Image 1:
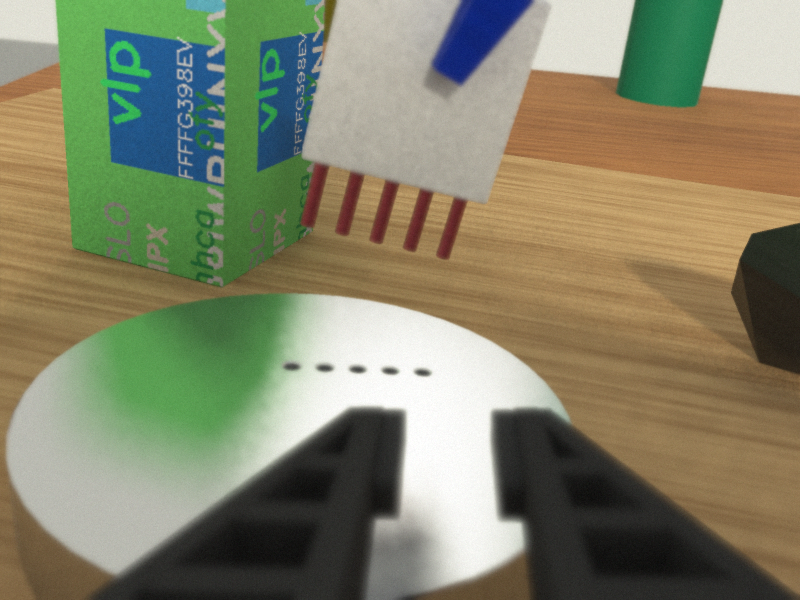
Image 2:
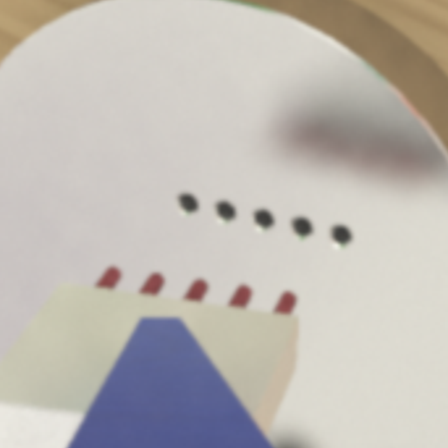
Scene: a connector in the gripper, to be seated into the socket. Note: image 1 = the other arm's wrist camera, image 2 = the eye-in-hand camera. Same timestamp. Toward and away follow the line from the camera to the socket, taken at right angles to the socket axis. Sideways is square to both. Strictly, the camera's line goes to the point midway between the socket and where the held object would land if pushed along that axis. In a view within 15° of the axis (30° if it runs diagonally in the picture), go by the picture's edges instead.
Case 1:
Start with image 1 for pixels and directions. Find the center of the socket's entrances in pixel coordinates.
x=357, y=368
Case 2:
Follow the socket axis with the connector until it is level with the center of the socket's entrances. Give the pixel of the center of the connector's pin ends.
x=364, y=368
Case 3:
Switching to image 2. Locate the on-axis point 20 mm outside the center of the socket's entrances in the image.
x=196, y=280
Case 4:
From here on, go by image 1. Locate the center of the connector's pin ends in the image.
x=375, y=241
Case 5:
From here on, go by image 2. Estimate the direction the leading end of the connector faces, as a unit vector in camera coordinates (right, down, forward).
[0.24, -0.27, 0.93]
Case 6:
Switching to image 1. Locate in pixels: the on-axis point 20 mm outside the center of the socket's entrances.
x=367, y=248
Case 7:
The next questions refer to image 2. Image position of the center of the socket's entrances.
x=262, y=220
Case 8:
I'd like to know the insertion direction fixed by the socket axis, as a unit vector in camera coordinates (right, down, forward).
[0.41, -0.26, 0.88]
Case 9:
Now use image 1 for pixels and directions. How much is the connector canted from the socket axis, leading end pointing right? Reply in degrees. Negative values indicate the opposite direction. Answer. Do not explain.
-10
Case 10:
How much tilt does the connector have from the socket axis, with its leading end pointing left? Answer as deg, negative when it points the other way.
10
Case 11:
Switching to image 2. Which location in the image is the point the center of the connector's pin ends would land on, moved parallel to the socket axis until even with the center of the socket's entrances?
x=270, y=221
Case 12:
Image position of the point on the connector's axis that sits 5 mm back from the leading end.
x=189, y=304
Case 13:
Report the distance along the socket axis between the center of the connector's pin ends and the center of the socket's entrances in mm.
21.3 mm
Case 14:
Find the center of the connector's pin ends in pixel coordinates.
x=200, y=286
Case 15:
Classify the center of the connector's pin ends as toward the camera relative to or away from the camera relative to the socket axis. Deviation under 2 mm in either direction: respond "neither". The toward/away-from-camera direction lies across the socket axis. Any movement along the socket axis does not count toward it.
neither
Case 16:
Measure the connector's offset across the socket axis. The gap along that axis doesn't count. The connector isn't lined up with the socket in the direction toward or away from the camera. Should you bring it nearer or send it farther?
Farther
